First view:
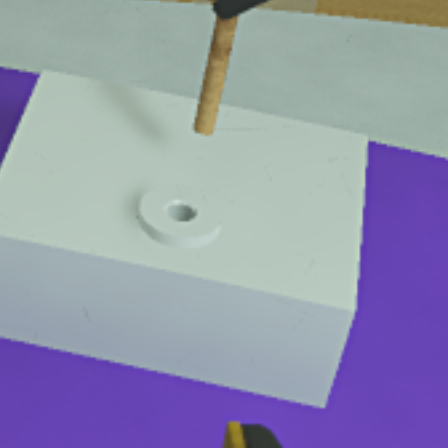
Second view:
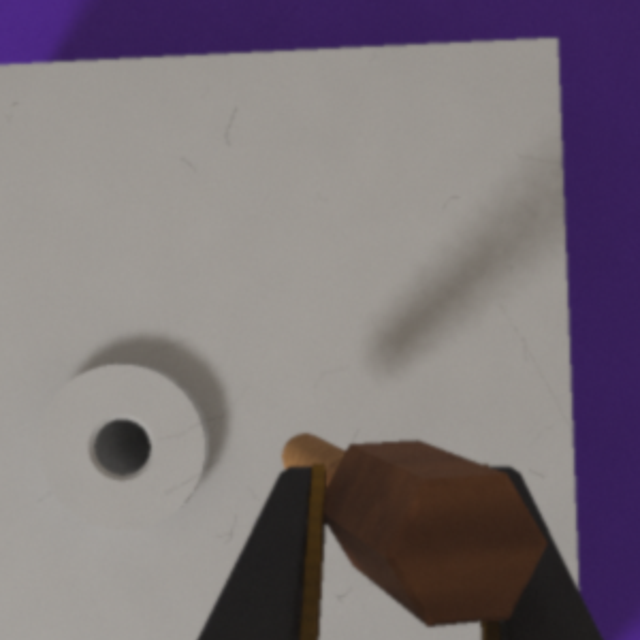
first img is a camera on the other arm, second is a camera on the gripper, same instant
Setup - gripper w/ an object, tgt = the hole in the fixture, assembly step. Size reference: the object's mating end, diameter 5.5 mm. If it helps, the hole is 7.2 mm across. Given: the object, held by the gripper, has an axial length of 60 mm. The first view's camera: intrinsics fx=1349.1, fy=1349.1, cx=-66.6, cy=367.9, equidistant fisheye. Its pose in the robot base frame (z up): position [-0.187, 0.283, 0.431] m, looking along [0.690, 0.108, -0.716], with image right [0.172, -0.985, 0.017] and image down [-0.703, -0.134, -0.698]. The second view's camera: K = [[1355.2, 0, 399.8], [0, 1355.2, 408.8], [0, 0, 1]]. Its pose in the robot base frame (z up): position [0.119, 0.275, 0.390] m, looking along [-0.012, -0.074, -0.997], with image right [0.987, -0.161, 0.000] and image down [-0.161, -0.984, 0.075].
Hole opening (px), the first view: (180, 210)
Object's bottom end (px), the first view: (202, 131)
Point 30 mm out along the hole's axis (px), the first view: (197, 113)
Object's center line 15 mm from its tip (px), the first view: (214, 78)
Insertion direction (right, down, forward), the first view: [-0.02, 0.70, 0.72]
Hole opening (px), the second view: (121, 447)
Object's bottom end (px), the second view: (304, 455)
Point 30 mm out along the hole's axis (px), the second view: (62, 477)
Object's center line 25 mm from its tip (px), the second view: (356, 486)
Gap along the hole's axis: 8.8 mm
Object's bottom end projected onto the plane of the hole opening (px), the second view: (309, 448)
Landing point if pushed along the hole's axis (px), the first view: (198, 158)
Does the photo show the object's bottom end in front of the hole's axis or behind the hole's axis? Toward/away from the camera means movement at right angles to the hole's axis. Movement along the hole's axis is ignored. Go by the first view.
Behind
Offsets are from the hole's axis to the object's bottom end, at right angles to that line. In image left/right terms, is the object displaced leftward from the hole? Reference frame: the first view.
No
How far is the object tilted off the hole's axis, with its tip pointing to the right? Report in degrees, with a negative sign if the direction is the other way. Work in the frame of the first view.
-2
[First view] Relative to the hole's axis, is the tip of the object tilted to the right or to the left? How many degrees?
2° left
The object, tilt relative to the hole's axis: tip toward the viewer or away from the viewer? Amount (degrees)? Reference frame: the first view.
16° toward
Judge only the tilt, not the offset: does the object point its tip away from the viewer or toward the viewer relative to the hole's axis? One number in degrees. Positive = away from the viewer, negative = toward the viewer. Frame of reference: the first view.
-16
